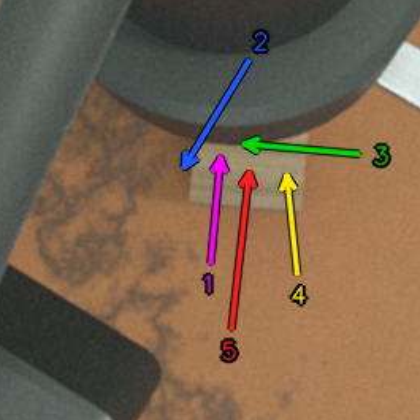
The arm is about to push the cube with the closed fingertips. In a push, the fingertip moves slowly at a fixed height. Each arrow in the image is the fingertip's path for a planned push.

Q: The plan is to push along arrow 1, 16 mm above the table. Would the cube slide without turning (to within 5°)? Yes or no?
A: No

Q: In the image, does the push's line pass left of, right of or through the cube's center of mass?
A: Left of it

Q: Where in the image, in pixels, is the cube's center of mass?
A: (251, 156)

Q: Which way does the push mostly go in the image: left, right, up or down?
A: up

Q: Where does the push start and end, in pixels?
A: From (210, 262) to (220, 158)
